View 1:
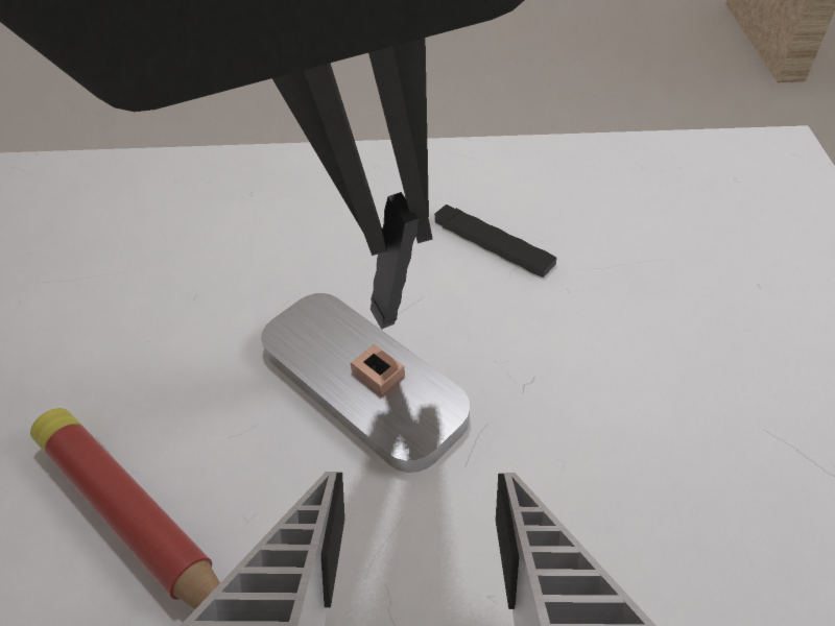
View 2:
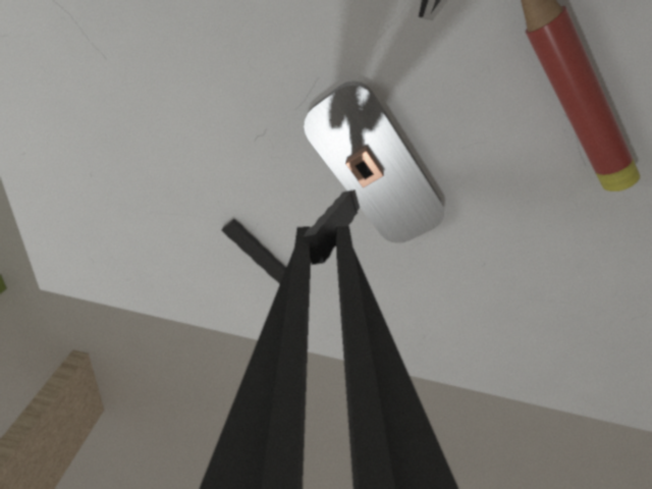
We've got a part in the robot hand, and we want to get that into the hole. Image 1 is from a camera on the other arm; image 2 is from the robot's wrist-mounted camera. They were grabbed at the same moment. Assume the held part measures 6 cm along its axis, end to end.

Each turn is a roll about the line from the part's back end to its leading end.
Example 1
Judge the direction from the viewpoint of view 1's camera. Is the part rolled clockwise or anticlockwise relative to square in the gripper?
Anticlockwise
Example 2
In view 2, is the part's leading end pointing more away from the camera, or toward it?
Away
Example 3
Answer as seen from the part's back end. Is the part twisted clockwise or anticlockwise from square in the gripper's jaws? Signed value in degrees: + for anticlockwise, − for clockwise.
16
